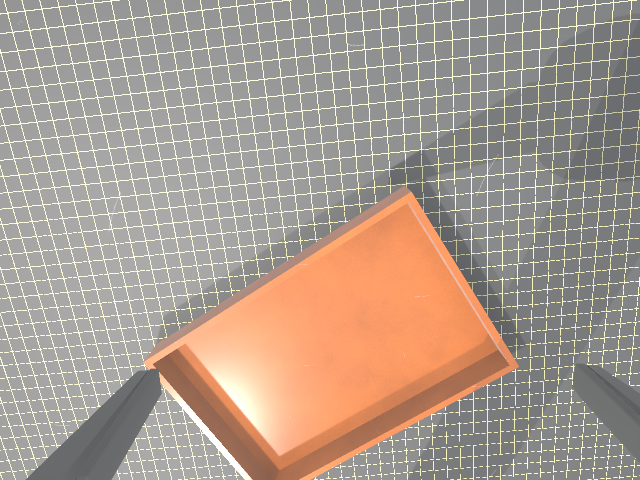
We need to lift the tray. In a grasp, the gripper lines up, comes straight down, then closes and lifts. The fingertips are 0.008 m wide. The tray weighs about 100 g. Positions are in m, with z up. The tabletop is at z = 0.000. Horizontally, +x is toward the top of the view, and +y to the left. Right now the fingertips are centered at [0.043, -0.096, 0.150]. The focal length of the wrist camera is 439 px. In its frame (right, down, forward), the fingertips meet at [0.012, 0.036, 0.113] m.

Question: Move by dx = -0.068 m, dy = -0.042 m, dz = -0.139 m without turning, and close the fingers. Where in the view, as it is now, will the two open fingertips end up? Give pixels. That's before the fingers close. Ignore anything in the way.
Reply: [322, 346] and [497, 344]

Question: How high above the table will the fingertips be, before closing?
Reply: 0.011 m

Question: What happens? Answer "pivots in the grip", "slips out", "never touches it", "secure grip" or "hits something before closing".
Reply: hits something before closing

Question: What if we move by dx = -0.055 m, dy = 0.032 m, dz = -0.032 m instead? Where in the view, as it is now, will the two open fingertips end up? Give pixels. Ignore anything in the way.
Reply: [118, 462] and [410, 459]

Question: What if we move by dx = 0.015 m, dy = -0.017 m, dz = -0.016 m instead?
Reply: [235, 301] and [612, 296]

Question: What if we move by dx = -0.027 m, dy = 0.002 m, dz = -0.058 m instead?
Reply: [213, 354] and [477, 351]
